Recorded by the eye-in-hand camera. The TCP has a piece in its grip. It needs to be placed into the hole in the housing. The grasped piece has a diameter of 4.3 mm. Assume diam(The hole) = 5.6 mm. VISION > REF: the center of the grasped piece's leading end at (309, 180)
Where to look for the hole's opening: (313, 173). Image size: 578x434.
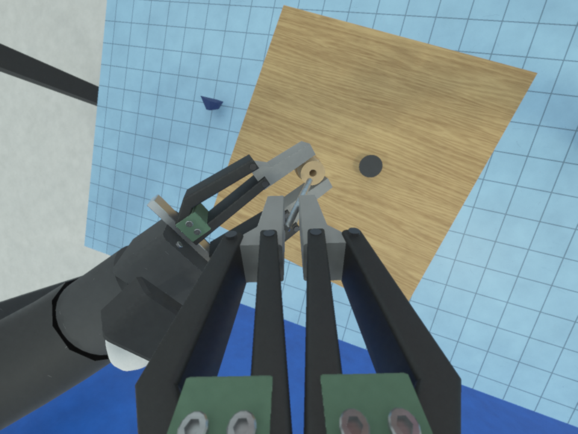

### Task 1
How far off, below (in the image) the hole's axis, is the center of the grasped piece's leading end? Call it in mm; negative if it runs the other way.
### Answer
1.1

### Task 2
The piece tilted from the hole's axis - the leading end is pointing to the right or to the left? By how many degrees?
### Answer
25 degrees right

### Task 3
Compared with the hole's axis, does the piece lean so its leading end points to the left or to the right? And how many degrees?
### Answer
25 degrees right

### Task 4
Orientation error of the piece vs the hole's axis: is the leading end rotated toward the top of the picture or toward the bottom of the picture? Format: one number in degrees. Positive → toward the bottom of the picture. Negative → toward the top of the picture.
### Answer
-7

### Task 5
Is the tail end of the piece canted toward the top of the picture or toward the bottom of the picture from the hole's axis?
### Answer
Down

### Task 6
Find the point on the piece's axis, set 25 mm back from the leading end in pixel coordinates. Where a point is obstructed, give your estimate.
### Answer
(301, 197)

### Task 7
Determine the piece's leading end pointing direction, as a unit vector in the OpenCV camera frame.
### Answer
[0.28, -0.56, 0.78]

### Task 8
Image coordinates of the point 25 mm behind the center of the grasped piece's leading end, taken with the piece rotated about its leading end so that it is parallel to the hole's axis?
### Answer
(319, 194)

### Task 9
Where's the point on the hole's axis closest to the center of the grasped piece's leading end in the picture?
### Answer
(317, 178)

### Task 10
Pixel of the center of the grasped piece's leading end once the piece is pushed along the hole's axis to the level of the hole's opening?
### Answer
(305, 175)
